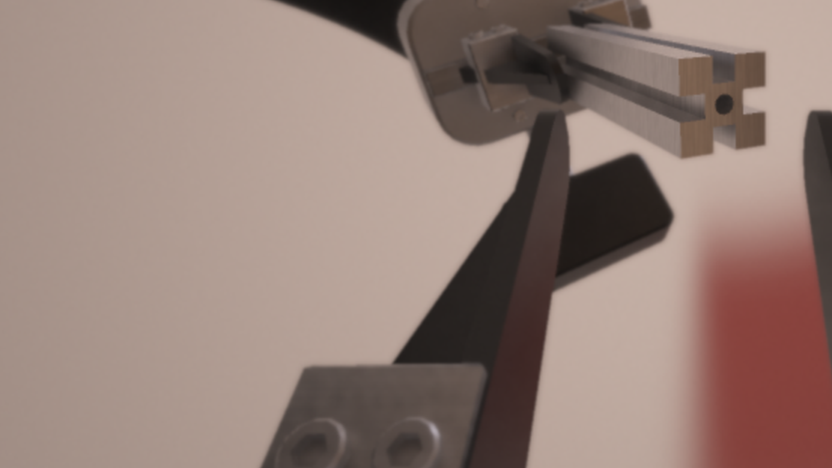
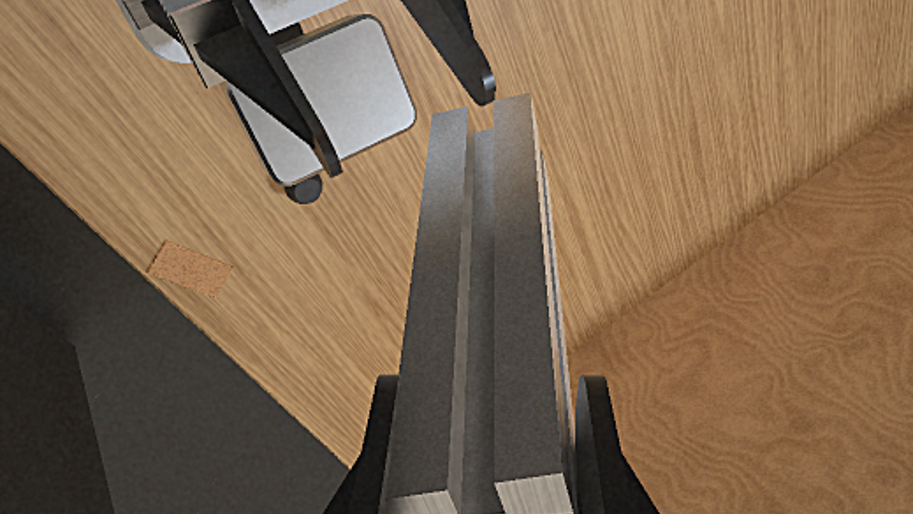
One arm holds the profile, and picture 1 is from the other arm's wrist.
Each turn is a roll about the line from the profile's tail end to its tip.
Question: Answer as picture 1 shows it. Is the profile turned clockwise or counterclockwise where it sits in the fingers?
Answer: Clockwise
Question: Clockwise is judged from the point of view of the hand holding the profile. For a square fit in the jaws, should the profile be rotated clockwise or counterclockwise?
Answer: Clockwise
